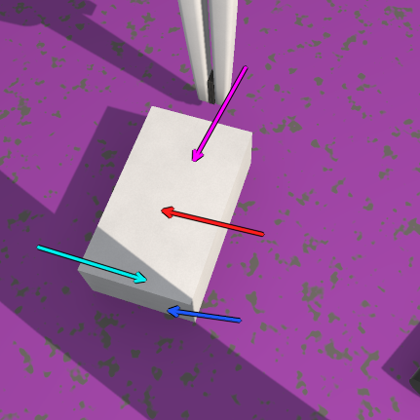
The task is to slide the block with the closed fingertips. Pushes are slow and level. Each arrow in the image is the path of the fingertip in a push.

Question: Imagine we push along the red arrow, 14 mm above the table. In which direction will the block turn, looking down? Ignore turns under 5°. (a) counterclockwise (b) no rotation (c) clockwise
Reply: b

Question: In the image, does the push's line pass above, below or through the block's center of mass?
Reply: Through it

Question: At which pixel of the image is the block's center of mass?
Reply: (172, 211)

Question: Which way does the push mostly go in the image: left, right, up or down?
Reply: left

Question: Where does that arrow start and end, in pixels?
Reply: From (262, 234) to (163, 210)
